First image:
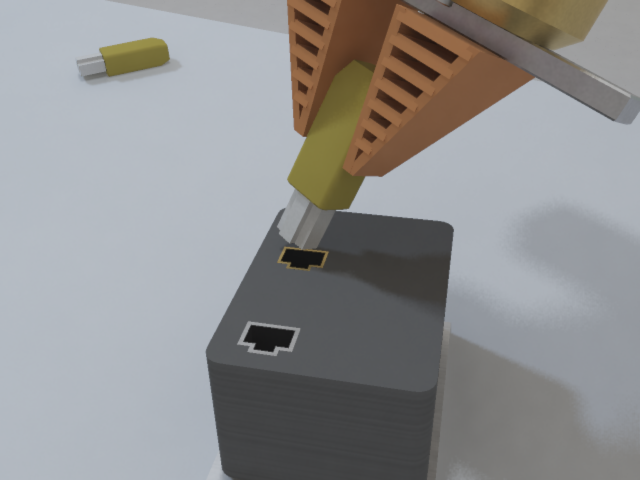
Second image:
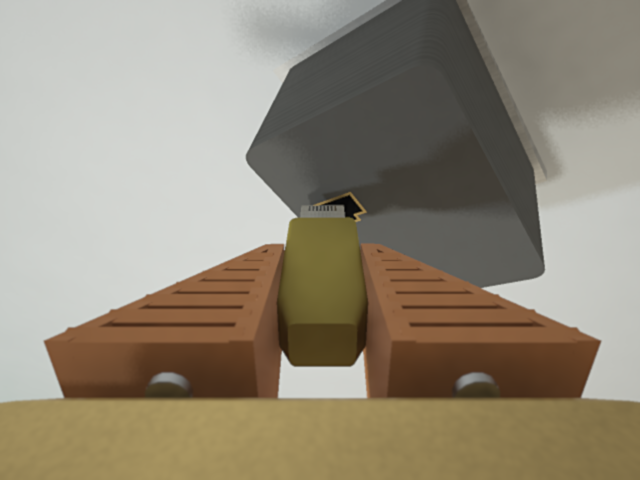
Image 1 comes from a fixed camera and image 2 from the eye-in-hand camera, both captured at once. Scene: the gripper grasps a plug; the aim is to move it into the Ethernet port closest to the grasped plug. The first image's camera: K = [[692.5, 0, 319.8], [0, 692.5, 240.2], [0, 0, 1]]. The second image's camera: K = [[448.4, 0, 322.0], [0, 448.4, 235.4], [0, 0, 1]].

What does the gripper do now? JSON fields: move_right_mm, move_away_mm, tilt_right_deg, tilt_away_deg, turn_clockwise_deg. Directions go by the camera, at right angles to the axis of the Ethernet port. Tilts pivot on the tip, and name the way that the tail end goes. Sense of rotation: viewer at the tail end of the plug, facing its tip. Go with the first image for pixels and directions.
{"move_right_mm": 1.8, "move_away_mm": -3.5, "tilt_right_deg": -26, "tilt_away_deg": -6, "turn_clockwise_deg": -33}
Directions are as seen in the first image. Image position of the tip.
(296, 238)
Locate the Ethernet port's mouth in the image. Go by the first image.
(303, 257)
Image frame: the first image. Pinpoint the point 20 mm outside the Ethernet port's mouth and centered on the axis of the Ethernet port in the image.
(301, 197)
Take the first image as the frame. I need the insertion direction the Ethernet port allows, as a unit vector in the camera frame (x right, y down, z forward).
[0.01, 0.84, 0.54]
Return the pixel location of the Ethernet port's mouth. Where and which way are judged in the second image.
(338, 208)
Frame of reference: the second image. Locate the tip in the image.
(322, 216)
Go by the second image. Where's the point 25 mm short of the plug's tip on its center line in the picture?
(322, 261)
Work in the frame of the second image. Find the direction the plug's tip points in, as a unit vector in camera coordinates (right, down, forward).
[0.00, -0.46, 0.89]
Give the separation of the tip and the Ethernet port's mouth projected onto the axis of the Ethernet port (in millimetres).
5
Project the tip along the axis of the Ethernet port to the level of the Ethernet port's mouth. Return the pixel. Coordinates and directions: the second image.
(325, 204)
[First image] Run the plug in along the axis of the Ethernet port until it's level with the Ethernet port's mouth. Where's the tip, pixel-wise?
(296, 250)
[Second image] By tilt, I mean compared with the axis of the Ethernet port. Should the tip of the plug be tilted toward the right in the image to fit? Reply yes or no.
yes
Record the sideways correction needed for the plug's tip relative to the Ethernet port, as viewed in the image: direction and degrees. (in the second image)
Right, 7°
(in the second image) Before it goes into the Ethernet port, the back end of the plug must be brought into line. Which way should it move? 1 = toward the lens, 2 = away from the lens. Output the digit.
2
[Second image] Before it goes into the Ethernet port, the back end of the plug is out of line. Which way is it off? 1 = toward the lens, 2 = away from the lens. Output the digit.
1
